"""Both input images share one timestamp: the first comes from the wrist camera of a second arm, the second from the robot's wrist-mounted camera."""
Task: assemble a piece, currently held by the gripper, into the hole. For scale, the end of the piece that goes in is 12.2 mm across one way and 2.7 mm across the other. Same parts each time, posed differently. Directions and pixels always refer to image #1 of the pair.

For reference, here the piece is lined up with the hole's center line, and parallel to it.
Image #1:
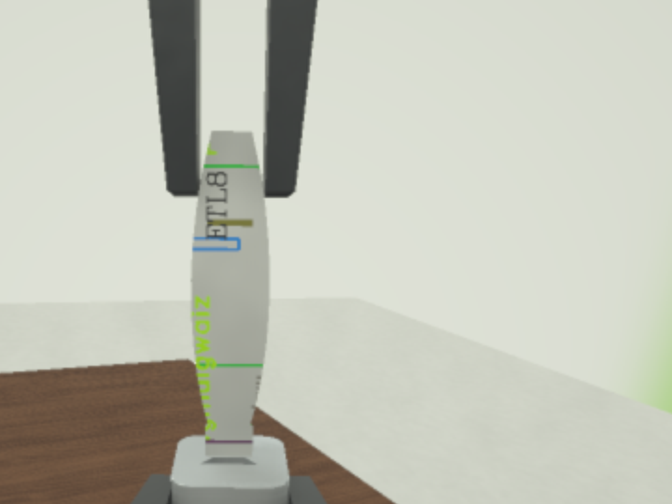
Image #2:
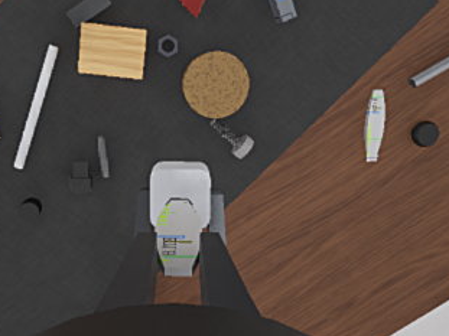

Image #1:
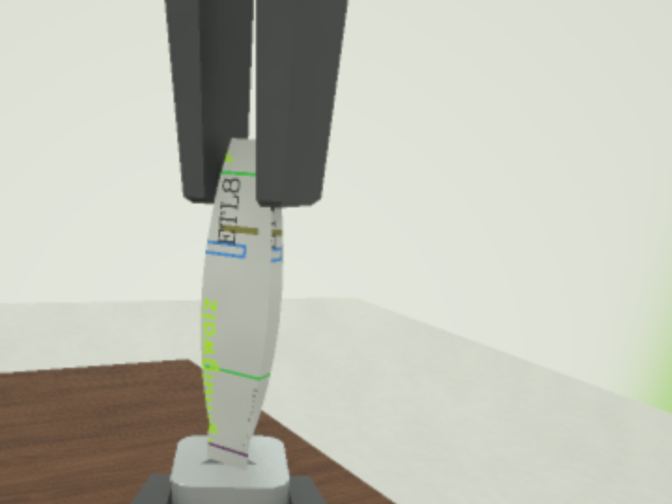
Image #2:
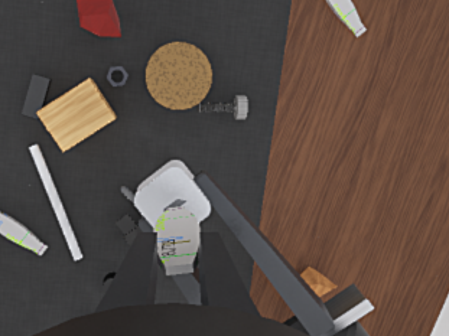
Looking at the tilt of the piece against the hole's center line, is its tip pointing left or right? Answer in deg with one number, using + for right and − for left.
-3

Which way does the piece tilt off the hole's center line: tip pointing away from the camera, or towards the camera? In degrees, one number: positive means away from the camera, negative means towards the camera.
-1

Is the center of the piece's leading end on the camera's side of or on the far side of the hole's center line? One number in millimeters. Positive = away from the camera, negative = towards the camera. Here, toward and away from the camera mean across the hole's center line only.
-1.8
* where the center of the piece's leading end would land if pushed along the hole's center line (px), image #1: (229, 463)
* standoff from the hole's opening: 0.4 mm

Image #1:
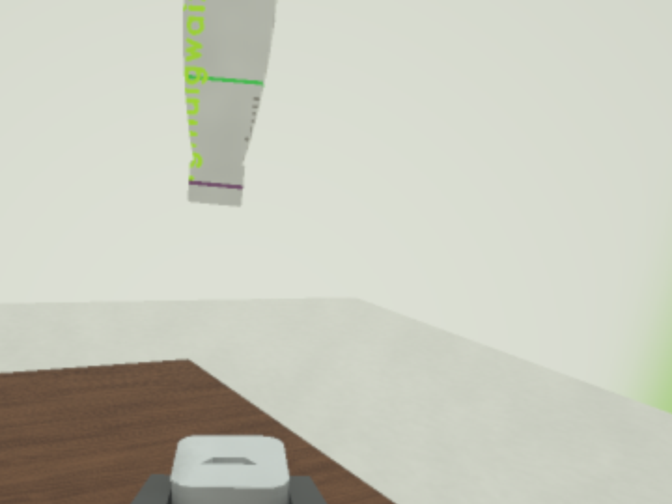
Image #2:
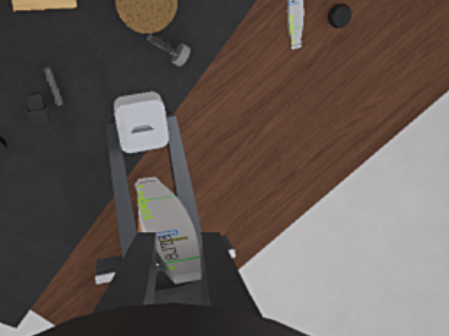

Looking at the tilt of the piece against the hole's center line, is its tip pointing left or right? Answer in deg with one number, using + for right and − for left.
-5

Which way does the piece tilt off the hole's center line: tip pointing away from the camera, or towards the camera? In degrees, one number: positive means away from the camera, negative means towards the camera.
0

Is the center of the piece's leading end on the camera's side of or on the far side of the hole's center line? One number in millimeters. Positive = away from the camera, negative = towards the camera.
-2.4
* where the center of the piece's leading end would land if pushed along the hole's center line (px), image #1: (214, 464)
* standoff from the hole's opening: 64.9 mm

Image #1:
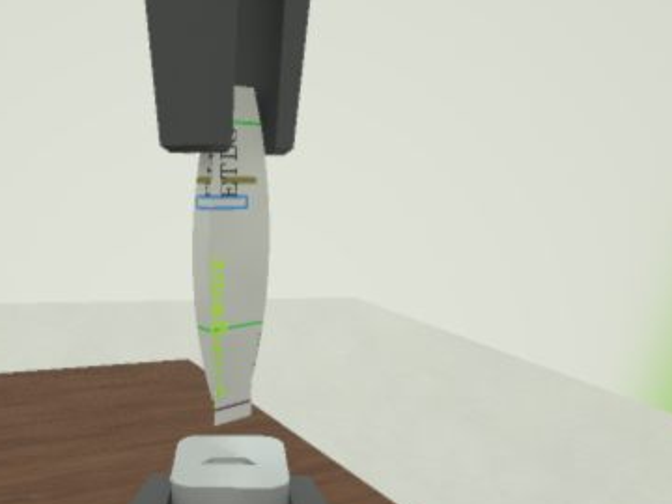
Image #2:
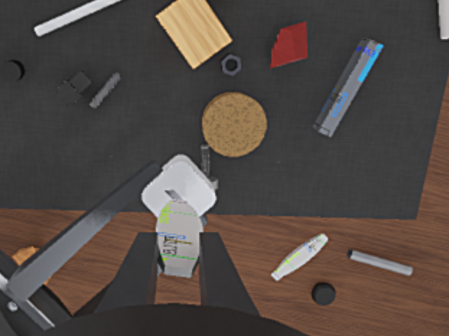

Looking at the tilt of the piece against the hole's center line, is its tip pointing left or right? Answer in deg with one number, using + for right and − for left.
0

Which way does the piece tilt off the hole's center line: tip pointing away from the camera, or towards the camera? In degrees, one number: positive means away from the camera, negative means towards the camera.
0

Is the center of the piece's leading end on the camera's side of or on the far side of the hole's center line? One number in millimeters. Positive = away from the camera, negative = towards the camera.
1.8
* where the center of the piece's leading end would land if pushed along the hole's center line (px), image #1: (229, 457)
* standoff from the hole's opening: 11.1 mm

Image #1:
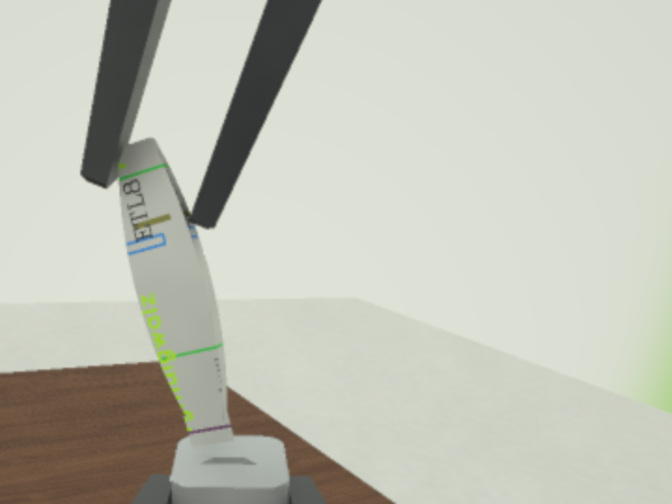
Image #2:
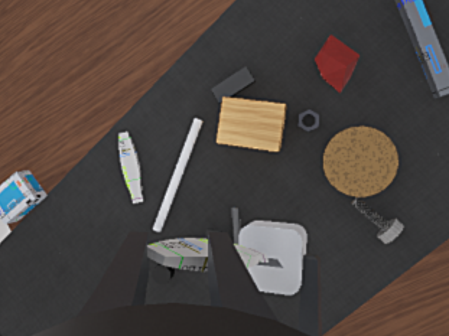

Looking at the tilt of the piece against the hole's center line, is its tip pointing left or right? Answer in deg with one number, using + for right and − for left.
14

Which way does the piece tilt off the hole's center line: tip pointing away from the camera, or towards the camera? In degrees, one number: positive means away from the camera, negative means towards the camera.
-9

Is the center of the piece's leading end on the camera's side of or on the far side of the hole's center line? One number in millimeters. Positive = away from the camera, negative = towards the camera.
4.1
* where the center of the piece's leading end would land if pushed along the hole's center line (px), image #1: (214, 454)
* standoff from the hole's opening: 3.3 mm
